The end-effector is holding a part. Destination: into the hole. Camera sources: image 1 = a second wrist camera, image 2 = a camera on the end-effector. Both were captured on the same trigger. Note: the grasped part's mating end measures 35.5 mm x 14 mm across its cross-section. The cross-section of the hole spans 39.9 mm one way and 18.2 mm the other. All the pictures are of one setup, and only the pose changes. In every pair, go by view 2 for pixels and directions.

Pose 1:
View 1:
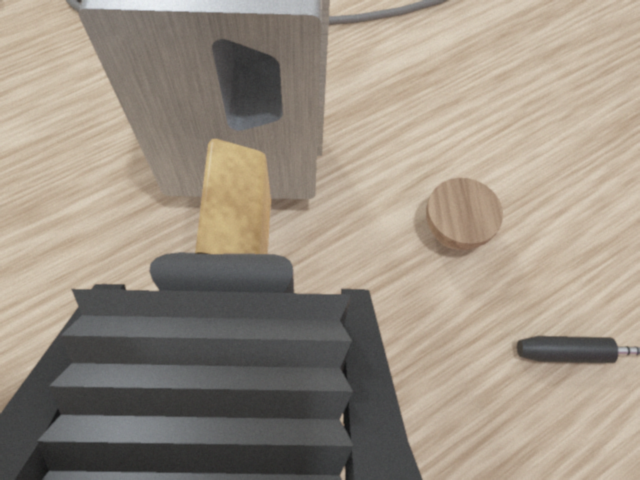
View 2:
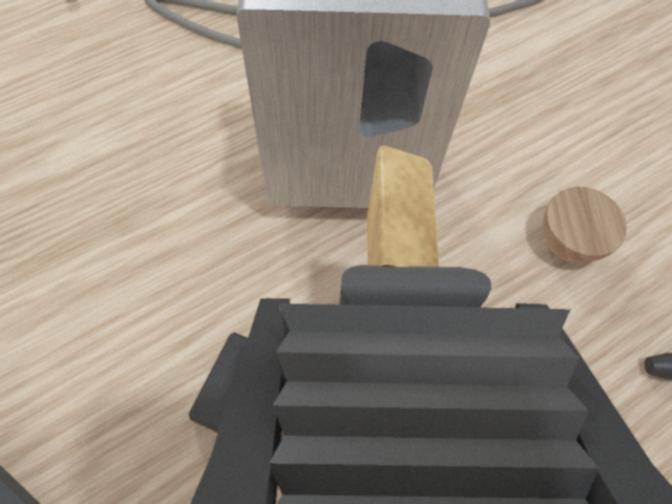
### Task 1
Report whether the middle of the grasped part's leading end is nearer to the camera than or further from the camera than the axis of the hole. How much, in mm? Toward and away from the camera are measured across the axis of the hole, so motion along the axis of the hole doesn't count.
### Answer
0 mm
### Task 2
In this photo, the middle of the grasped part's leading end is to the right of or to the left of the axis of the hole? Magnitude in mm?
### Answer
0 mm
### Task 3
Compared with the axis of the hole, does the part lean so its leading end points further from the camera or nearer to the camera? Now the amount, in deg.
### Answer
0 deg
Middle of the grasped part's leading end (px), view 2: [397, 184]
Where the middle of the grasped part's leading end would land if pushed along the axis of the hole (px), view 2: [394, 94]
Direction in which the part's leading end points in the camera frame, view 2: [0.01, -0.90, 0.43]

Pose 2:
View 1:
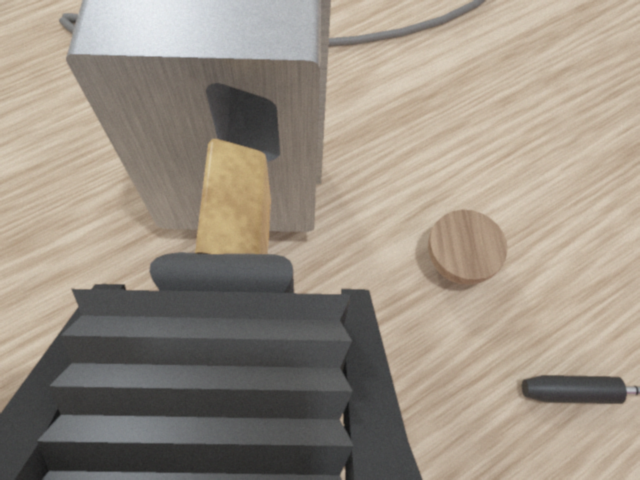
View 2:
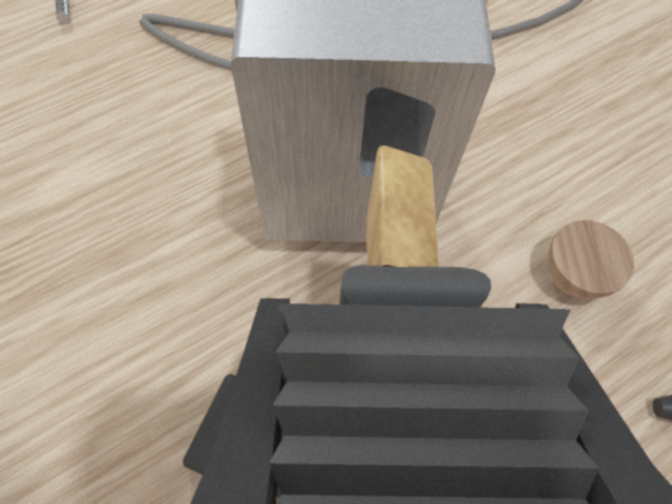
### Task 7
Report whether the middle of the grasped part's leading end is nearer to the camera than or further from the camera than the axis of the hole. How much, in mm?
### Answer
0 mm
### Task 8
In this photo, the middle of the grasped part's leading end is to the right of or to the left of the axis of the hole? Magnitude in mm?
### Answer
0 mm
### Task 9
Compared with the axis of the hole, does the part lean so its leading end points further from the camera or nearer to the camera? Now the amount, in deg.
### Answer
0 deg
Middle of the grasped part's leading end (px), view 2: [397, 184]
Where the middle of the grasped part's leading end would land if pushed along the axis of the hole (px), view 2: [396, 137]
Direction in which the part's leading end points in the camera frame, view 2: [0.01, -0.90, 0.43]

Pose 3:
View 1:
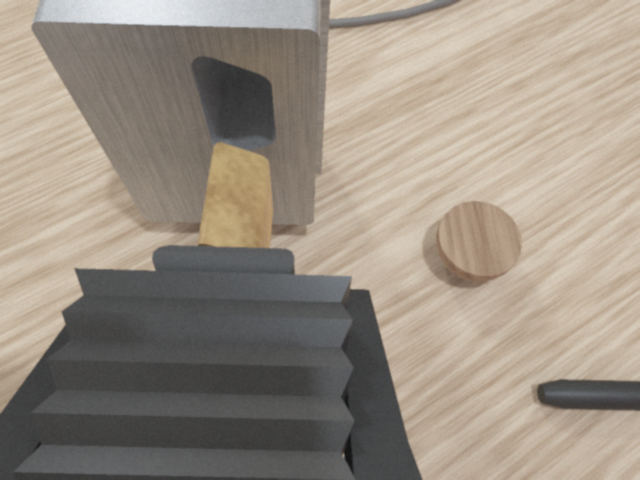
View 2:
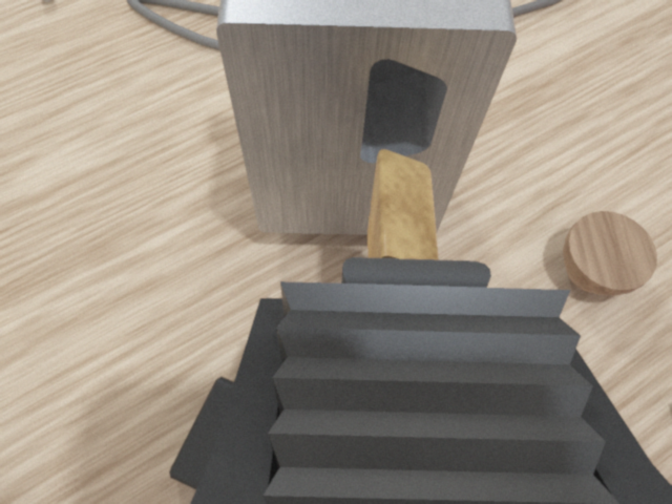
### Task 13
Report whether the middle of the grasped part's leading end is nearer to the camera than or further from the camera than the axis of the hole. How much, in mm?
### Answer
18 mm further
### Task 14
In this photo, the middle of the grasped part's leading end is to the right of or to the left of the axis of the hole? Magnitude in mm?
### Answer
2 mm left
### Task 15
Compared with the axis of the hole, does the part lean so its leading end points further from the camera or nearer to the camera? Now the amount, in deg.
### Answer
7 deg further
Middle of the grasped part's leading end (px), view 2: [397, 192]
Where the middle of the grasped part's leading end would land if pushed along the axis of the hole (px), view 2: [396, 160]
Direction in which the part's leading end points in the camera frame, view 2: [0.02, -0.85, 0.53]

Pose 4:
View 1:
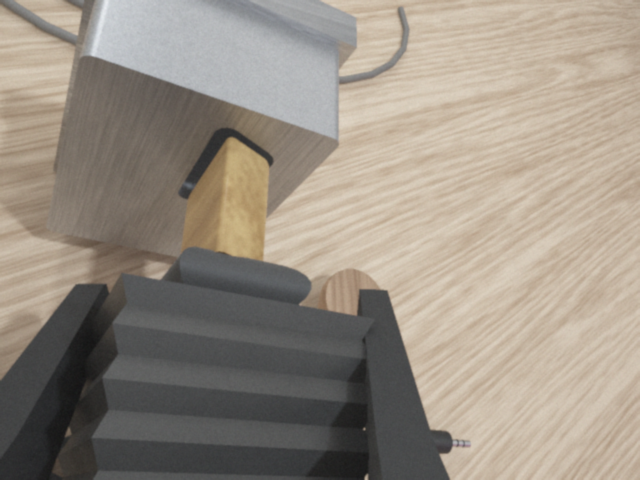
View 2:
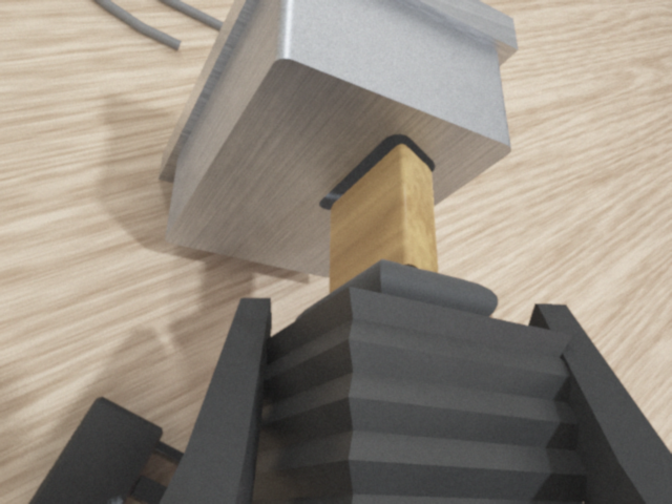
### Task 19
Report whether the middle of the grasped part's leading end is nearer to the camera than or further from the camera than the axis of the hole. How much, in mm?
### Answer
0 mm
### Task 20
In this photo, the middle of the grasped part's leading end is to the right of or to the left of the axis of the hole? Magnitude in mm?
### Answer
1 mm right
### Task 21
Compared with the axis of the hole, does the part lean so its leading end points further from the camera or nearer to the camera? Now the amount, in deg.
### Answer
0 deg
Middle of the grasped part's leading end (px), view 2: [384, 184]
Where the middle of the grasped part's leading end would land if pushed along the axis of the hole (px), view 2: [383, 181]
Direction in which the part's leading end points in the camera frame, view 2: [0.01, -0.90, 0.43]

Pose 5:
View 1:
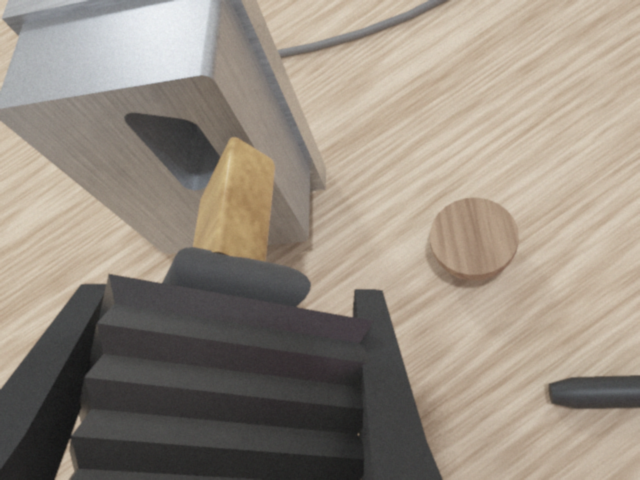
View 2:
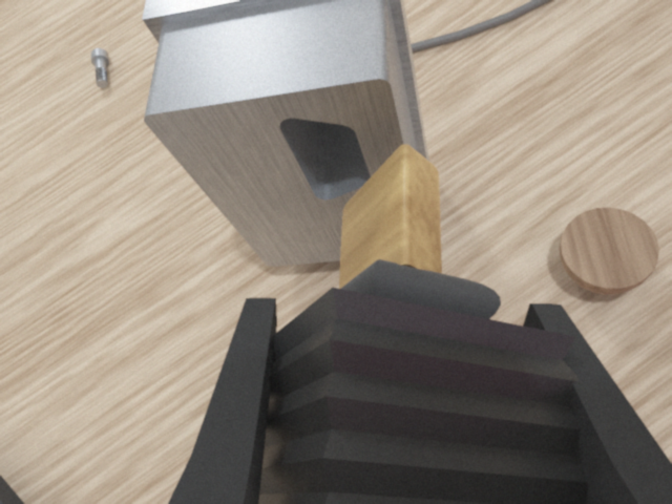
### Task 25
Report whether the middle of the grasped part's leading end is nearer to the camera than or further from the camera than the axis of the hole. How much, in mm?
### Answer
2 mm nearer
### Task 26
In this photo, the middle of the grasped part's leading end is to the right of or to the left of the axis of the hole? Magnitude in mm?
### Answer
17 mm right
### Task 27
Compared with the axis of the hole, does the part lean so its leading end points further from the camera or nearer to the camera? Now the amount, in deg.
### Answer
0 deg
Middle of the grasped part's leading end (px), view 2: [393, 184]
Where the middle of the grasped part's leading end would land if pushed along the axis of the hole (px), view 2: [392, 154]
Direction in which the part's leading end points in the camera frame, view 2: [0.05, -0.91, 0.42]
